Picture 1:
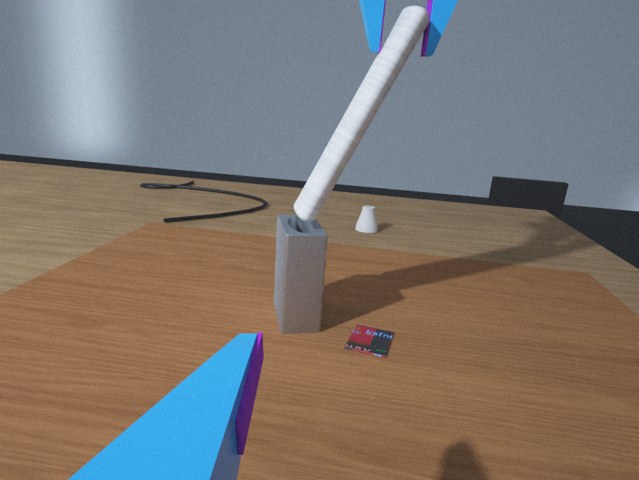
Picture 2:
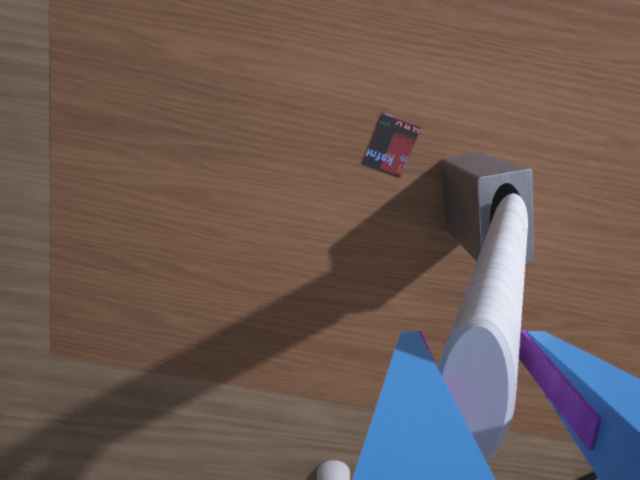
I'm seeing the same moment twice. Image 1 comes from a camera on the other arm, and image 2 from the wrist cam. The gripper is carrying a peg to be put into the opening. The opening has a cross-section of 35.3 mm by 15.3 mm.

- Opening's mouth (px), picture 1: [300, 224]
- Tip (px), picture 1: [303, 213]
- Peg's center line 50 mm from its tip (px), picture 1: [346, 138]
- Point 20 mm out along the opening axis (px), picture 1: [302, 190]
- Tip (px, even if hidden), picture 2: [508, 232]
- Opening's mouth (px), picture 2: [506, 221]
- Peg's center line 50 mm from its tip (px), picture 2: [500, 271]
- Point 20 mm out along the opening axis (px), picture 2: [527, 235]
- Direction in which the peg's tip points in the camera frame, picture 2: [0.43, -0.28, 0.86]
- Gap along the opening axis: 5.8 mm
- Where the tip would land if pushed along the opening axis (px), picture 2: [503, 228]
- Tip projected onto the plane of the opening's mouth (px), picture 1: [303, 222]

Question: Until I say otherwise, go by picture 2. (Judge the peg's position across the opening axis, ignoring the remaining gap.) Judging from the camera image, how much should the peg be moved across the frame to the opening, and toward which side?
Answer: 1.3 mm toward the right

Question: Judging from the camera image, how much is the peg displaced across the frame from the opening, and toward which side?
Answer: 1.3 mm toward the left

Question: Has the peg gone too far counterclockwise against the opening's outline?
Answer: No

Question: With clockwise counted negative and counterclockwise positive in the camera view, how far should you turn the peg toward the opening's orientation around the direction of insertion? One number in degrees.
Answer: +10°

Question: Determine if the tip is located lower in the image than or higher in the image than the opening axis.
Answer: Lower

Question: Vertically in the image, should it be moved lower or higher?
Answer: Higher

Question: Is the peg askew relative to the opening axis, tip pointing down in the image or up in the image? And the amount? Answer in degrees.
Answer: 0 degrees

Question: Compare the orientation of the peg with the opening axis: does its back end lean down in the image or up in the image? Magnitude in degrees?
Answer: 0 degrees

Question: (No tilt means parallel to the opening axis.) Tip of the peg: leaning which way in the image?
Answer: Right

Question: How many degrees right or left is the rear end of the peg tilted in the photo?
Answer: 26° left.
